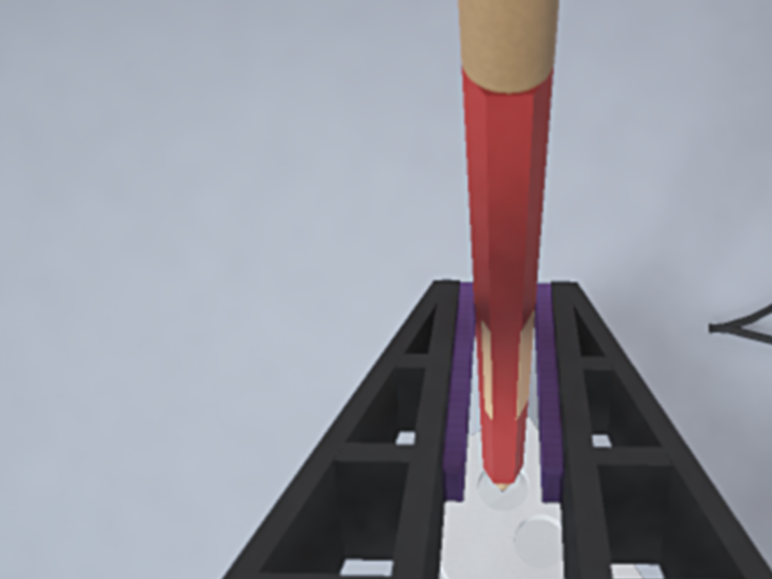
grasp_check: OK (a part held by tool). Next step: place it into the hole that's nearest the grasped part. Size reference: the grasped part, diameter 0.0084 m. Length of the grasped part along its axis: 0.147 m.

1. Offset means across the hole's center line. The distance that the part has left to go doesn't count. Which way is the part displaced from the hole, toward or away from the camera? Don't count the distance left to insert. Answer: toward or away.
toward

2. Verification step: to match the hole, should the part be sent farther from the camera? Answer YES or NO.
YES
